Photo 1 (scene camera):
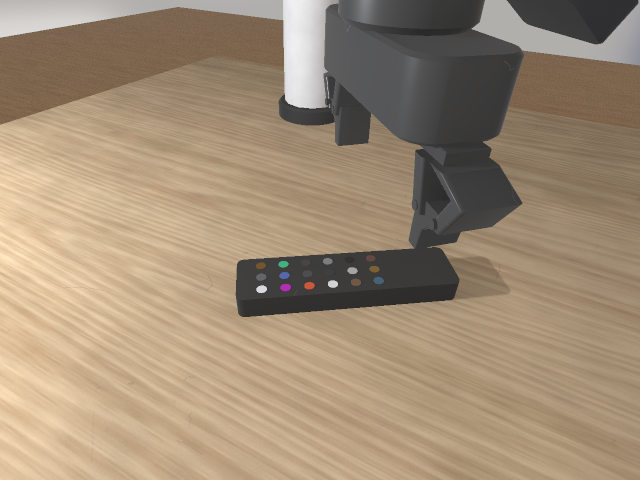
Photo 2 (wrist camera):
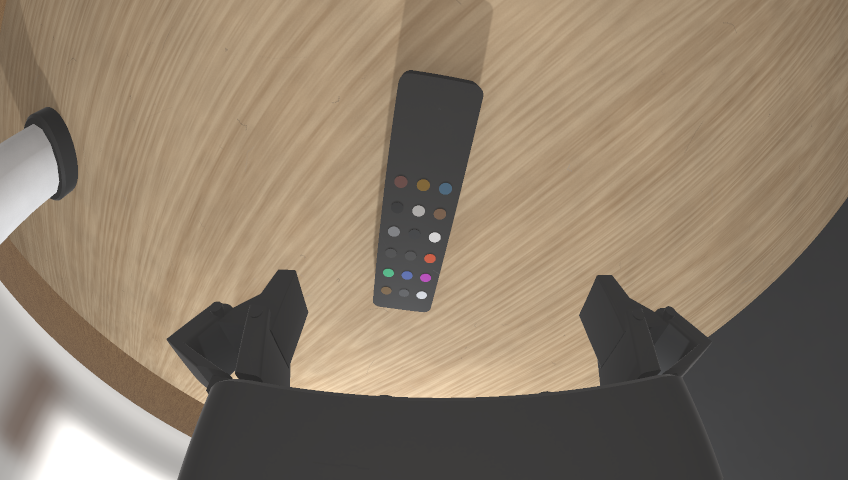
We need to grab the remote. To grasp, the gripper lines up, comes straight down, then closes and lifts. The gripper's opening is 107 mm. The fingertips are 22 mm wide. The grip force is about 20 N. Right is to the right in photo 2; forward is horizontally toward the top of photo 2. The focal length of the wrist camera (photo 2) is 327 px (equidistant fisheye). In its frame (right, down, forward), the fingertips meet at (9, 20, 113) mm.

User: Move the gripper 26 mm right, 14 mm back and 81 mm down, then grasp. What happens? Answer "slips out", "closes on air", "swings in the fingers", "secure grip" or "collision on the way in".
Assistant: collision on the way in

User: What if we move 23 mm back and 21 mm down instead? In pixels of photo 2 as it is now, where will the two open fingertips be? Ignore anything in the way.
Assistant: (327, 296) and (557, 300)

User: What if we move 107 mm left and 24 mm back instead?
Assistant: (142, 310) and (317, 336)

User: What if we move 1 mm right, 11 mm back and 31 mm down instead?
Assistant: (328, 263) and (558, 267)

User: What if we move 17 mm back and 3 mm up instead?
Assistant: (310, 329) and (576, 331)

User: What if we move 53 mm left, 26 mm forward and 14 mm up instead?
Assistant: (149, 256) and (459, 270)

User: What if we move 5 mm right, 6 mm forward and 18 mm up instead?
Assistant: (296, 319) and (620, 319)

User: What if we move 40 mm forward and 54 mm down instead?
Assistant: (323, 139) and (563, 147)

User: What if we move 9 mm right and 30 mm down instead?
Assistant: (342, 244) and (580, 249)
